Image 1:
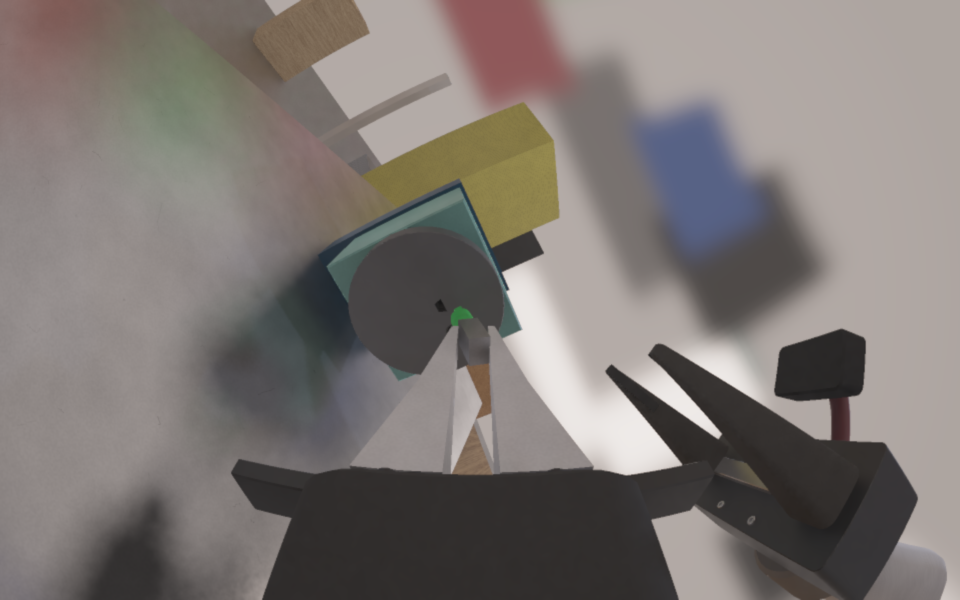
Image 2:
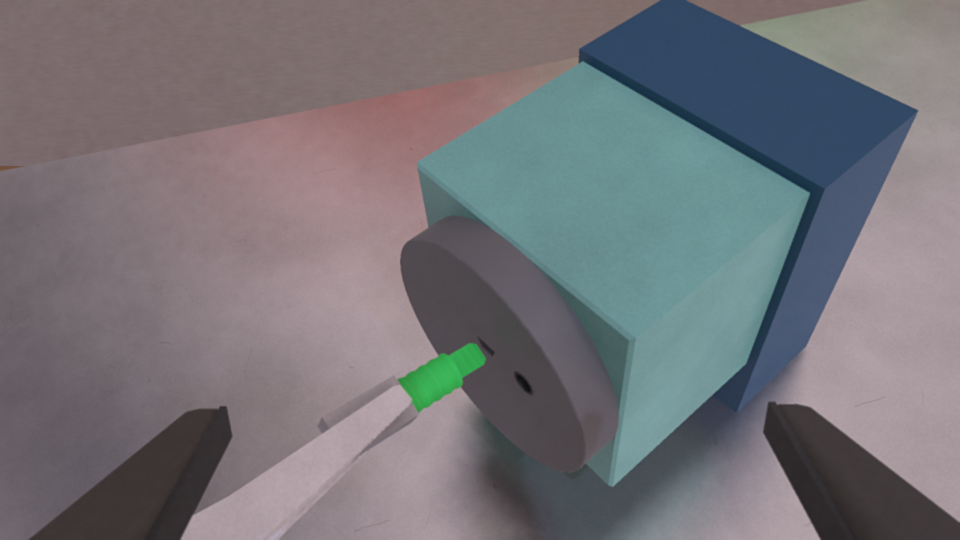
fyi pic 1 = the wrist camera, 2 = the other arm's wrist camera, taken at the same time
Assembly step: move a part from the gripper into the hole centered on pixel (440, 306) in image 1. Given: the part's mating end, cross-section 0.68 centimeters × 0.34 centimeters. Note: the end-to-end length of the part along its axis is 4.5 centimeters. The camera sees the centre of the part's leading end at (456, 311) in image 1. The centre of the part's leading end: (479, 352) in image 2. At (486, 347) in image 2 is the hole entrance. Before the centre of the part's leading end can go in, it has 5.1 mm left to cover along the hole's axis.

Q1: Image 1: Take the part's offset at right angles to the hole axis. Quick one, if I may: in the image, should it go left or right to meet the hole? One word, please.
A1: left
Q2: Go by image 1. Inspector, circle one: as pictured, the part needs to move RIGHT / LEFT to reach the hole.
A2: Left
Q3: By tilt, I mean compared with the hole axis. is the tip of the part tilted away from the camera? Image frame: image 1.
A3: yes
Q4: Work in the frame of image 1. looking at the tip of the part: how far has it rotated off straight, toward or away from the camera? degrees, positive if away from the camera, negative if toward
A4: +4.7°
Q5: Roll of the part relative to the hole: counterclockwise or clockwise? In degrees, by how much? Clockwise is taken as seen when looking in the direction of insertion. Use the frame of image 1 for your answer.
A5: clockwise, 23.9 deg
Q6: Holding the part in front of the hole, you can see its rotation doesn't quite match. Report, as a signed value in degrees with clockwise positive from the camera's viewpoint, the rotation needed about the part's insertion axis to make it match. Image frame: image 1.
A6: -23.9 degrees
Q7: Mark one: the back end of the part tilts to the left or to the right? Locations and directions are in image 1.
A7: right
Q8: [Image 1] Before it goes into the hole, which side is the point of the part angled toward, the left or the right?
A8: It's angled toward the left.
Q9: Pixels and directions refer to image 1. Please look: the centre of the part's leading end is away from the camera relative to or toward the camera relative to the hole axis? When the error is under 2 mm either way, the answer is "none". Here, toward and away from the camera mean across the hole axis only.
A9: none
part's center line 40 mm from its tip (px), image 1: (476, 345)
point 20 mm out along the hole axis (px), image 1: (439, 324)
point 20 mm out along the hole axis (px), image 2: (429, 390)
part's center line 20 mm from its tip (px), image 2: (419, 389)
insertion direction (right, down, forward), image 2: [0.76, -0.53, 0.37]
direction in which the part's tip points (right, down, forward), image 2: [0.76, -0.41, 0.50]
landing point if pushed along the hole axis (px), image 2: (494, 342)
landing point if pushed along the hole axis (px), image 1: (456, 307)
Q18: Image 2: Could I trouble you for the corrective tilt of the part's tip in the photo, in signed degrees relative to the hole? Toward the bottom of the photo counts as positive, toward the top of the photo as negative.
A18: -5.3°
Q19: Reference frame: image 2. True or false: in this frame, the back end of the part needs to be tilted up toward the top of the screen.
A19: False
